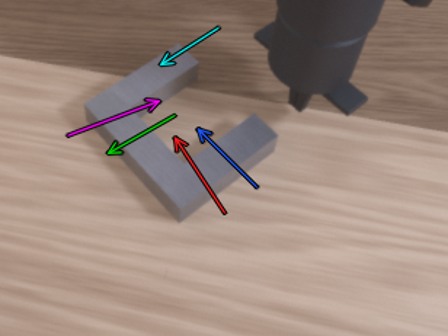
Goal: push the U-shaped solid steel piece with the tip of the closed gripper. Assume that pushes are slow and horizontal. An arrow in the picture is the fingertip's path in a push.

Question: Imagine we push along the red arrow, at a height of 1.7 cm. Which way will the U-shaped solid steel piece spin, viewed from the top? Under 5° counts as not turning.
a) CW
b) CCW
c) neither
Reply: c

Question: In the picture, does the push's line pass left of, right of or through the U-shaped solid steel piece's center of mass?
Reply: Through it

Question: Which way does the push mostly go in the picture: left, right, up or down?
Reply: up

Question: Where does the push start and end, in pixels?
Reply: From [224, 213] to [175, 138]
